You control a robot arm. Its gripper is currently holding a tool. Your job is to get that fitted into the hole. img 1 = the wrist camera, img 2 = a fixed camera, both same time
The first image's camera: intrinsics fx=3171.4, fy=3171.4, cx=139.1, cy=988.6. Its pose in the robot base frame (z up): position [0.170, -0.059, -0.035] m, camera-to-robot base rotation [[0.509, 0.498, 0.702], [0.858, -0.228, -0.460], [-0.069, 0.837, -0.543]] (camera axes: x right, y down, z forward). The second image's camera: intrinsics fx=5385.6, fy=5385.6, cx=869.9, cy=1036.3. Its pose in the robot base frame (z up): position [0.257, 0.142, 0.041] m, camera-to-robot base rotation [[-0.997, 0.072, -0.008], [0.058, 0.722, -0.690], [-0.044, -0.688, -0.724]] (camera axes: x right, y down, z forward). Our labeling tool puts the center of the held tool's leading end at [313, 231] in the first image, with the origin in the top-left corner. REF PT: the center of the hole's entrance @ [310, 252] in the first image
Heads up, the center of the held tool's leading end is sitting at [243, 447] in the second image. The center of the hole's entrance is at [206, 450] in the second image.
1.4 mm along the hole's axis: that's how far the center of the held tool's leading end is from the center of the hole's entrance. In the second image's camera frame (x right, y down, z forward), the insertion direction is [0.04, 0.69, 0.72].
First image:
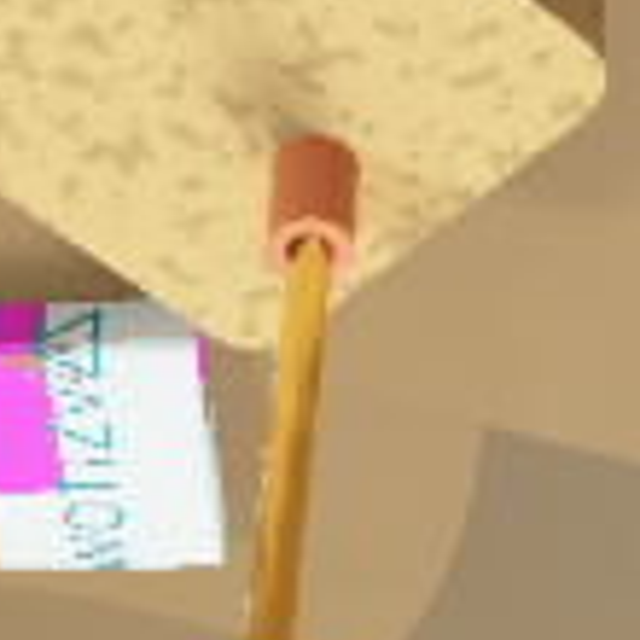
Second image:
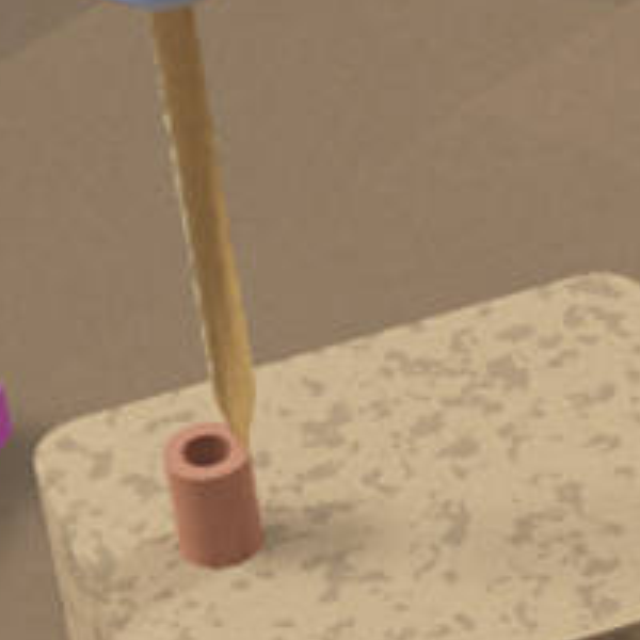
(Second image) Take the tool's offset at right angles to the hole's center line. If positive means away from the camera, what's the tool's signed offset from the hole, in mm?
-2.1 mm
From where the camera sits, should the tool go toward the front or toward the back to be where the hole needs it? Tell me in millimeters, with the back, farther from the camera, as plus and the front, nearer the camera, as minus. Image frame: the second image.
+2.1 mm
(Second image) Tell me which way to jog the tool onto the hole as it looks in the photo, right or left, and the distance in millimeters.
Left, 2.4 millimeters
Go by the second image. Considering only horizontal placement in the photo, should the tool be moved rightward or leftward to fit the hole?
It should be moved leftward.
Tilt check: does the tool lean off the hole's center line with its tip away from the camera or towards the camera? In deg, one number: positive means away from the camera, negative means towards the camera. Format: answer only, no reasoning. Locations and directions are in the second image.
-3
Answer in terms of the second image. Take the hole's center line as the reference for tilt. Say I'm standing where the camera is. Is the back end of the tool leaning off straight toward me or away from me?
Away
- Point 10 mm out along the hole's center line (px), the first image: [304, 366]
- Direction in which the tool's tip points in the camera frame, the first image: [0.11, -0.85, 0.51]
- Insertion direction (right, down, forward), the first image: [0.07, -0.84, 0.54]
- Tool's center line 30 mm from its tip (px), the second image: [178, 57]
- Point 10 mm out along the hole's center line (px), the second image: [185, 331]
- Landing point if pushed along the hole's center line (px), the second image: [246, 464]
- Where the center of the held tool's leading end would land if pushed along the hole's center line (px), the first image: [314, 215]
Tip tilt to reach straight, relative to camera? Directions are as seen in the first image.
2° away from the camera.
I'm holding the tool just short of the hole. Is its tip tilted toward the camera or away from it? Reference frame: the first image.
Toward the camera.
